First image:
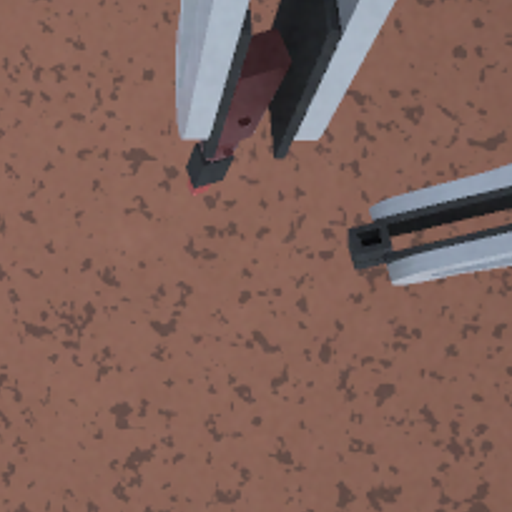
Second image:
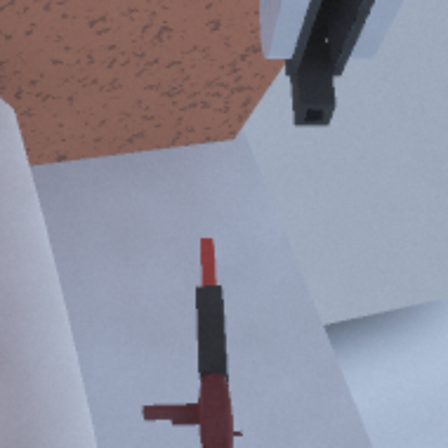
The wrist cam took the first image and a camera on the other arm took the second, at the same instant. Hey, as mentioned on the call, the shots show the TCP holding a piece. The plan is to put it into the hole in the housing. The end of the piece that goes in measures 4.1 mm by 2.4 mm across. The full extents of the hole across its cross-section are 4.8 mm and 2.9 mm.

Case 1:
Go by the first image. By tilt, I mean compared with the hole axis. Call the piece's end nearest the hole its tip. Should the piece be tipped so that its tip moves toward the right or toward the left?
Its tip should move toward the right.
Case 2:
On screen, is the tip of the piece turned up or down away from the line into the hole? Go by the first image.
down
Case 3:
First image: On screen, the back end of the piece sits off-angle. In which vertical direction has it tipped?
Up
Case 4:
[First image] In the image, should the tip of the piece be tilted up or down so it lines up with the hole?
up
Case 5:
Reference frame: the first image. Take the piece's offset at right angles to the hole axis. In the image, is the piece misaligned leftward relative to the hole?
Yes
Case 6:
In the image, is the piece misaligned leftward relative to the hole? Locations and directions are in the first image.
Yes
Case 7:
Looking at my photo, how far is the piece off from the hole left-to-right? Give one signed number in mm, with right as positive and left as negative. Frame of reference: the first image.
-33 mm
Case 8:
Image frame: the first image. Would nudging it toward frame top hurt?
Yes
